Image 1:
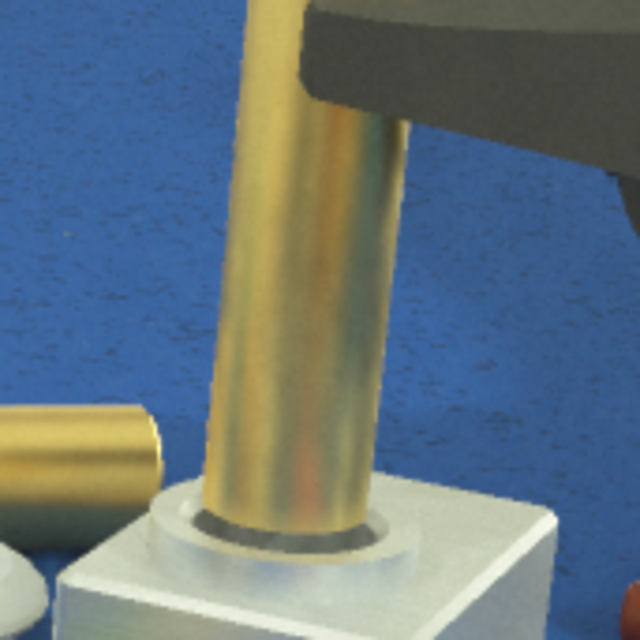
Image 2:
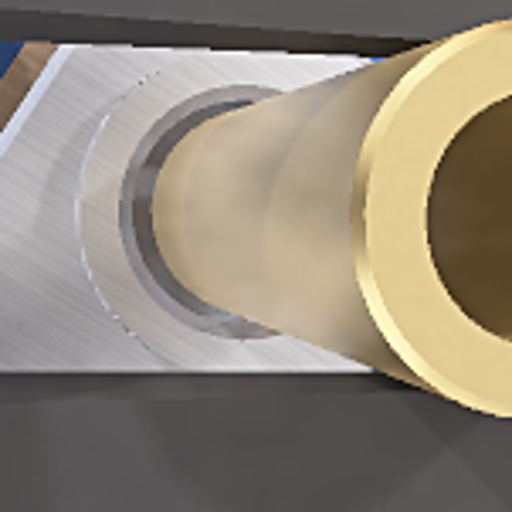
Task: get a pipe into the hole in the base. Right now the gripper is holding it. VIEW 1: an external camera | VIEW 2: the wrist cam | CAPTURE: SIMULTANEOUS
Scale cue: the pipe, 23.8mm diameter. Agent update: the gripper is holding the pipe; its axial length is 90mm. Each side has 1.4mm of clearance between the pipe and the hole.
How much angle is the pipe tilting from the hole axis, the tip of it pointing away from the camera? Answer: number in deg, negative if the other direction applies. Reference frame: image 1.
0
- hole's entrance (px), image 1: (285, 518)
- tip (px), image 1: (284, 506)
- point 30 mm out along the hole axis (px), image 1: (305, 317)
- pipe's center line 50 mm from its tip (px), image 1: (318, 165)
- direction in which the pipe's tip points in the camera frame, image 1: [-0.09, 0.94, 0.34]
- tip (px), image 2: (254, 211)
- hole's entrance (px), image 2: (247, 212)
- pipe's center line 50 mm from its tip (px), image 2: (367, 214)
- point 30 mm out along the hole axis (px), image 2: (305, 213)
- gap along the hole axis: 0.19 cm
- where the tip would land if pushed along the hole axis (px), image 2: (250, 211)
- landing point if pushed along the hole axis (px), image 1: (283, 518)
